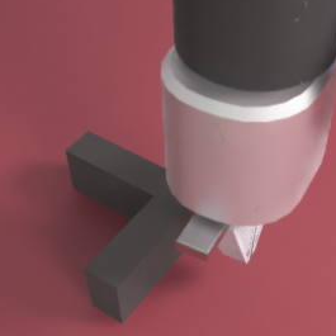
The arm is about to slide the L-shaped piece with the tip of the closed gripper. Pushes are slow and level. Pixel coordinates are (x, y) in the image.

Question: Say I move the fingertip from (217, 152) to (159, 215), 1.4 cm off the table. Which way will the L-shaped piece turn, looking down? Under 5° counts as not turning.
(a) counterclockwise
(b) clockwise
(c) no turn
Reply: b
